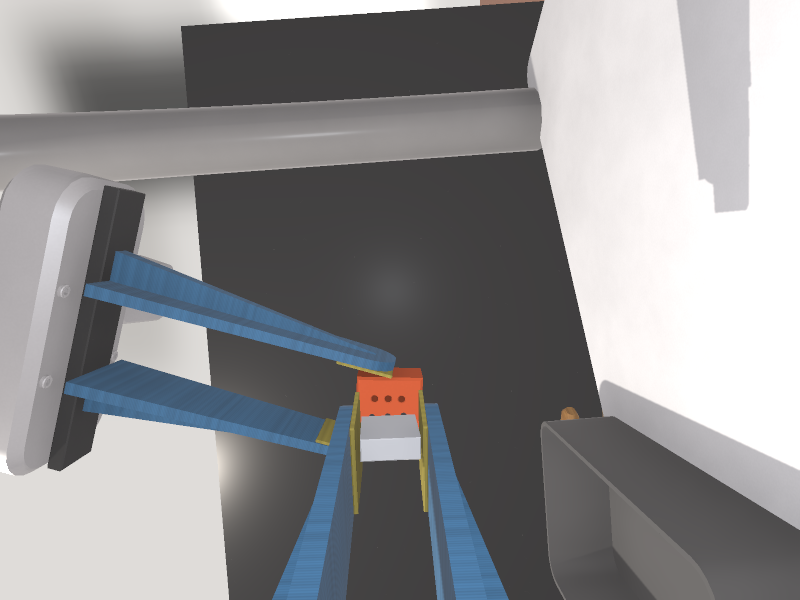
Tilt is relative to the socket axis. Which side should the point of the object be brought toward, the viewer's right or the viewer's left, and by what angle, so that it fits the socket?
The viewer's right, 2°
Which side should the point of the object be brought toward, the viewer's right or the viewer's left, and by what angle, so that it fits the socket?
The viewer's right, 2°
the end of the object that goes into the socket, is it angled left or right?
left
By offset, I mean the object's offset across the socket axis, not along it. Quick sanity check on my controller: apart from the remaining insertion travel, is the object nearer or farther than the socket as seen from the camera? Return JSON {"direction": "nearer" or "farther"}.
{"direction": "nearer"}
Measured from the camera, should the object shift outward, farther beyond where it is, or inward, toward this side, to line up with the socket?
Outward
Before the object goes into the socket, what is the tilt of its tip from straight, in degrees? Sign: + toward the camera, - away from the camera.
-2°
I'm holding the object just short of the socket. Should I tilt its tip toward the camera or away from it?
Toward the camera.
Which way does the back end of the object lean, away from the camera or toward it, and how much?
Toward the camera, 2 degrees.
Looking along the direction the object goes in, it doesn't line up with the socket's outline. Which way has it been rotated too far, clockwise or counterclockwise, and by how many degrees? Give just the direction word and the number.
counterclockwise 3
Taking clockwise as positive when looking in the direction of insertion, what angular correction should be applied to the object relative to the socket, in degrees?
3°
